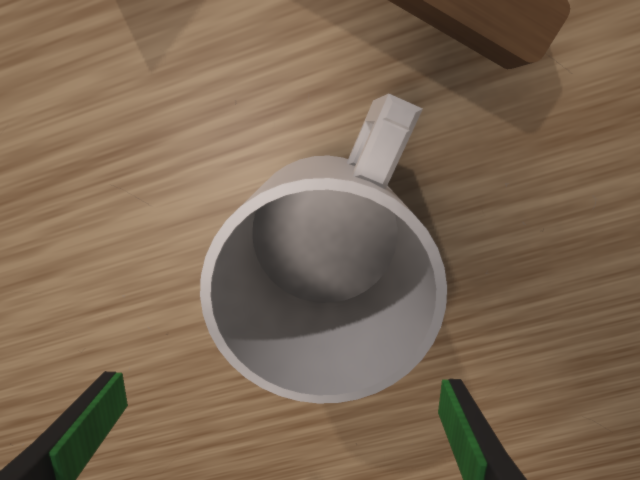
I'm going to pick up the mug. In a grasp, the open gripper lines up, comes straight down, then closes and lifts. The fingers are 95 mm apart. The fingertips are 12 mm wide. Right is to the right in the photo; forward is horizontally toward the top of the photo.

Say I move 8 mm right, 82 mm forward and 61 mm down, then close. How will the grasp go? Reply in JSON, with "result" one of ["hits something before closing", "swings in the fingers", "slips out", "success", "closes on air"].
{"result": "success"}
